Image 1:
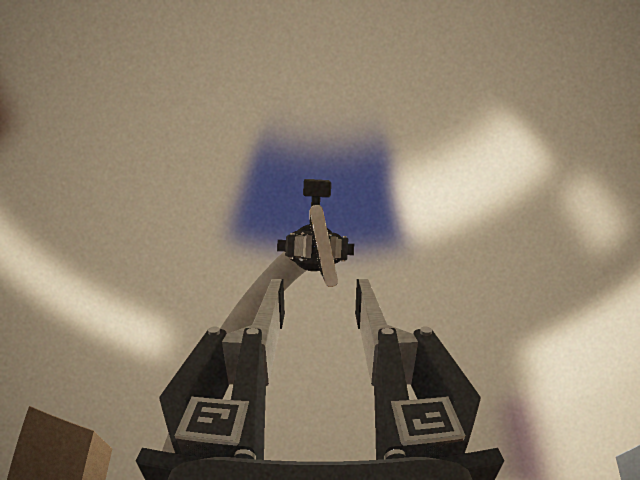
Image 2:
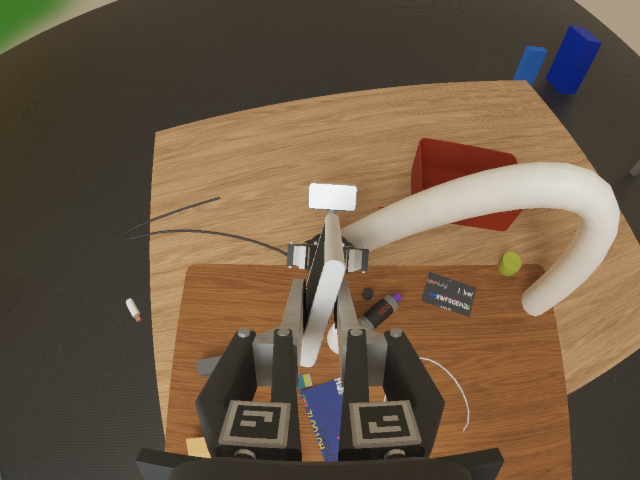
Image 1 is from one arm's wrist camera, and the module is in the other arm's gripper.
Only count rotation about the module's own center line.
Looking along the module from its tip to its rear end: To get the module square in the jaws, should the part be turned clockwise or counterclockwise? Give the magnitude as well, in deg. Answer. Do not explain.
15° clockwise
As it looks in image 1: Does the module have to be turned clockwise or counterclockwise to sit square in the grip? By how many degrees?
15° clockwise
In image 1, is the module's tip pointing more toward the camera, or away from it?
Toward
